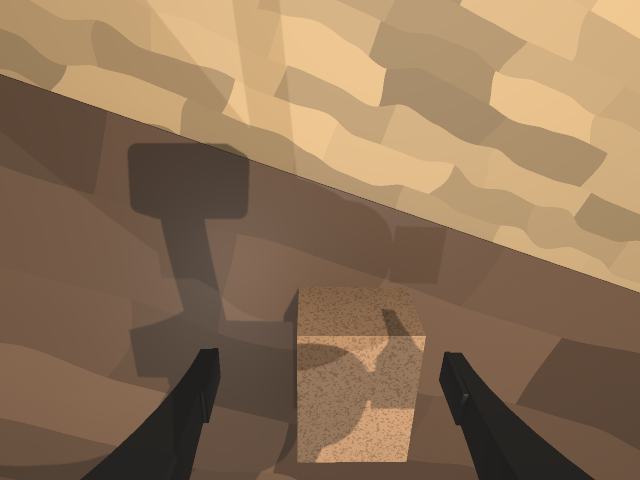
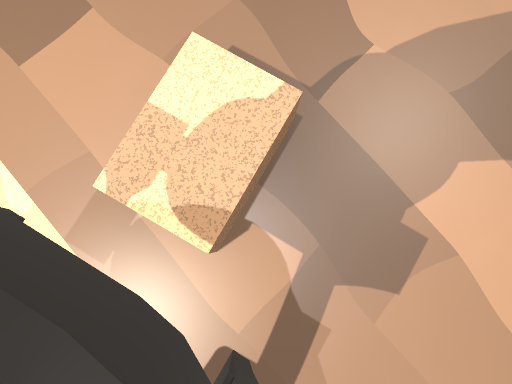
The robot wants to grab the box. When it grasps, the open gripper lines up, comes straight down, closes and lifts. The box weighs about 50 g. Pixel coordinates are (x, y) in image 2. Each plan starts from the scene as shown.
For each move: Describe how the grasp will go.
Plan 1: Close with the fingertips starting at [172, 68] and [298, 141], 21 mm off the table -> It's held firmly, and lifts cleanly.
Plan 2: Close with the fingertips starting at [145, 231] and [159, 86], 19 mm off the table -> It slips out as the fingers close.
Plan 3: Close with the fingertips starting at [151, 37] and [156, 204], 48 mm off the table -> The fingers miss it, and close on air.
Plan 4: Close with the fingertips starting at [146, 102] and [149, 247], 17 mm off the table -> It slips out as the fingers close.
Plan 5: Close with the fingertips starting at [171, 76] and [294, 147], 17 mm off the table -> It's held firmly, and lifts cleanly.
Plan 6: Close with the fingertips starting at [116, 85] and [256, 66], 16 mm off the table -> It slips out as the fingers close.
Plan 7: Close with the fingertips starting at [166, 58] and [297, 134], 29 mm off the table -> It's held firmly, and lifts cleanly.
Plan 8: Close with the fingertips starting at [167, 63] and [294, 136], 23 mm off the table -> It's held firmly, and lifts cleanly.
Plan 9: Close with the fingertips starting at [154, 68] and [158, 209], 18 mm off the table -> A finger hits the box on the way in.
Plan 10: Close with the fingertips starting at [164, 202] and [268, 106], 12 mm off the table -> A finger hits the box on the way in.
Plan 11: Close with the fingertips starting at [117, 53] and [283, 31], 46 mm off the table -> The fingers miss it, and close on air.
